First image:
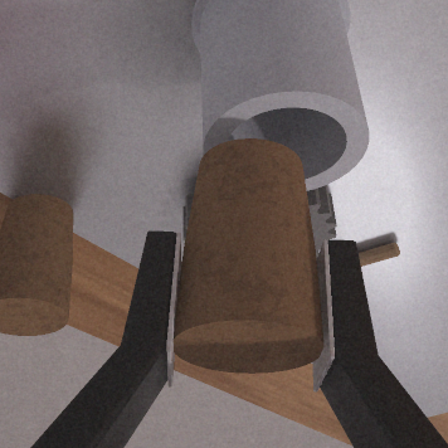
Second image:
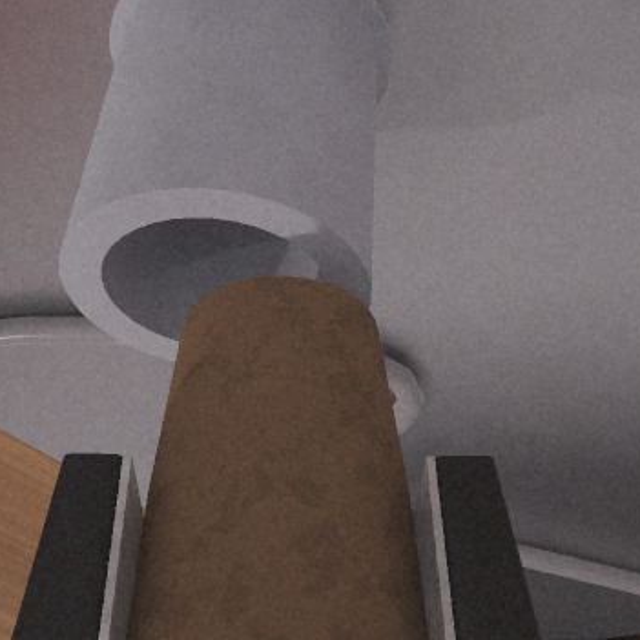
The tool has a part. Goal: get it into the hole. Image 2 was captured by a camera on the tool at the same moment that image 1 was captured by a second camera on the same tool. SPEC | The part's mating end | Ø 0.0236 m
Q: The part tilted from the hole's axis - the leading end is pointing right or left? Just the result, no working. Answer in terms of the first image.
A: Right
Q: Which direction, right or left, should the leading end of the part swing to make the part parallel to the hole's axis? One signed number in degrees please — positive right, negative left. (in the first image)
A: -5
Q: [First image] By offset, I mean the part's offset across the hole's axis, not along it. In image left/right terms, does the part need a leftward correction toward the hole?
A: No
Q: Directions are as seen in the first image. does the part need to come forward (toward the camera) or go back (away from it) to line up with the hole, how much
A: back, 1.2 mm
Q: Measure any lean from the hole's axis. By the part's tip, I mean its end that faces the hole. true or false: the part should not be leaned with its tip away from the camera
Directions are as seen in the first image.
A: false
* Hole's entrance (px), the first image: (286, 147)
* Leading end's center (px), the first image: (251, 168)
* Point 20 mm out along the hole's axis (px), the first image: (297, 234)
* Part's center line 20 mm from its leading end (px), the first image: (249, 263)
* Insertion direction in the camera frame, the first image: [-0.07, -0.75, 0.66]
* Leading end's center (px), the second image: (280, 336)
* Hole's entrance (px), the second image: (214, 288)
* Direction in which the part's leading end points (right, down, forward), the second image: [0.00, -0.67, 0.74]
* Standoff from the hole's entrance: 5.2 mm
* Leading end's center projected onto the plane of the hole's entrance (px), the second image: (284, 294)
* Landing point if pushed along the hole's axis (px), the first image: (249, 147)
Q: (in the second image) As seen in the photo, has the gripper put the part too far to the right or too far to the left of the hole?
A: It has put it too far to the right.
